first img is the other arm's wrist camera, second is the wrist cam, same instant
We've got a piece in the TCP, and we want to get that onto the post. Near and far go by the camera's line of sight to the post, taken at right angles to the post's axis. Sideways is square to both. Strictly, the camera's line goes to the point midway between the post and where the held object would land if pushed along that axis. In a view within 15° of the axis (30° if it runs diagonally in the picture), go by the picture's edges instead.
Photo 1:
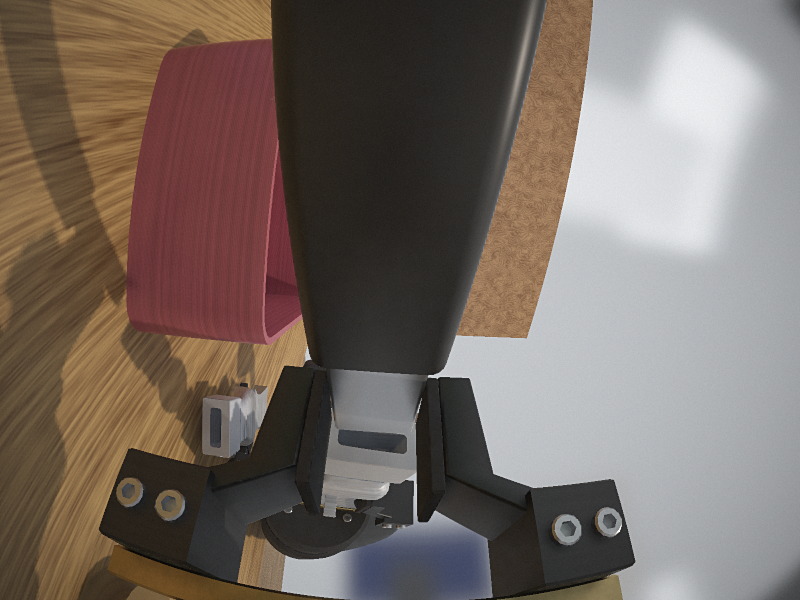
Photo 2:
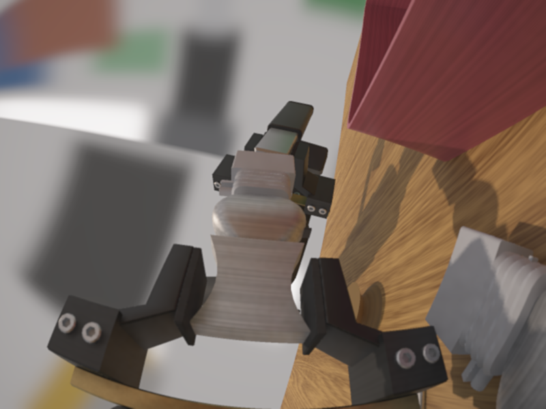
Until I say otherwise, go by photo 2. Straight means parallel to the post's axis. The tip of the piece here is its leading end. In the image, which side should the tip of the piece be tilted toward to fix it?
Right
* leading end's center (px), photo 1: (373, 440)
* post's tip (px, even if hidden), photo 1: (373, 424)
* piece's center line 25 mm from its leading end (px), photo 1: (354, 462)
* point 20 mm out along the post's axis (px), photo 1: (372, 448)
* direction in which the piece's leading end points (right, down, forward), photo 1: [0.32, -0.63, -0.70]
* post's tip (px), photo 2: (270, 155)
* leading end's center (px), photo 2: (264, 165)
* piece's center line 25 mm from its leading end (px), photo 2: (261, 193)
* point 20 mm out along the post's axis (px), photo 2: (259, 172)
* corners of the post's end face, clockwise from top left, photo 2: (255, 150), (285, 156), (284, 161), (255, 154)
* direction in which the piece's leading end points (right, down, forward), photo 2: [0.02, -0.64, 0.77]
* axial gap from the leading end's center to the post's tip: 11.3 mm
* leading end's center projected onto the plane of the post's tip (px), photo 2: (269, 155)
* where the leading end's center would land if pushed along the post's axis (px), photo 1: (374, 425)
